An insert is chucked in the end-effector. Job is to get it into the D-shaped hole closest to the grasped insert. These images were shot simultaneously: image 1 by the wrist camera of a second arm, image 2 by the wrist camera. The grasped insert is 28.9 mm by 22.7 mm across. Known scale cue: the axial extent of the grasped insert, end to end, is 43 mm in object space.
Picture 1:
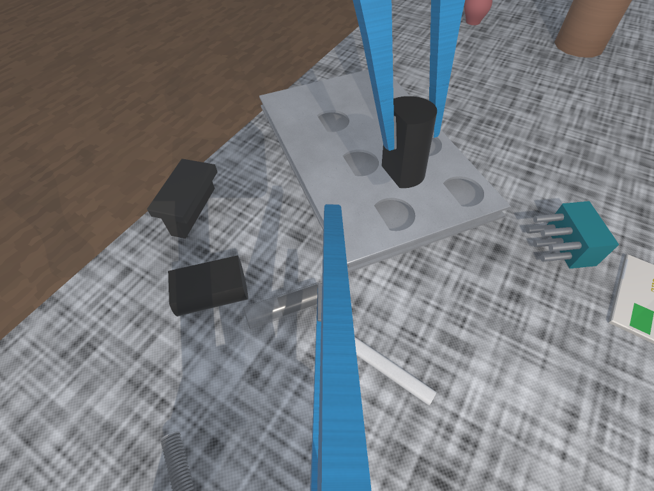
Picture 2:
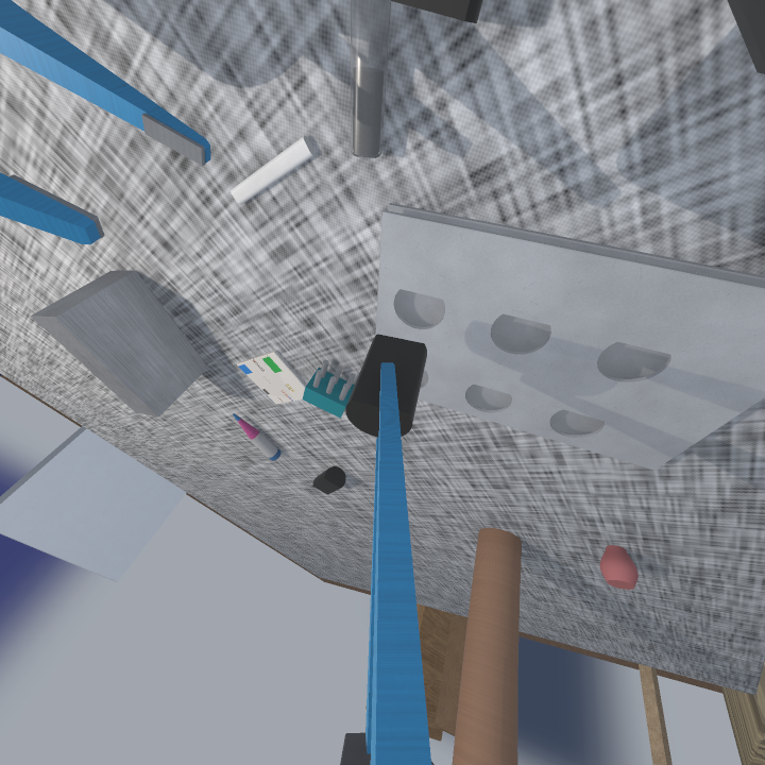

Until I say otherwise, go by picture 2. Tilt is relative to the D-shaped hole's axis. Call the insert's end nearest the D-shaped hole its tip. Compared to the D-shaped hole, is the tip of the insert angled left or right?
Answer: Left.
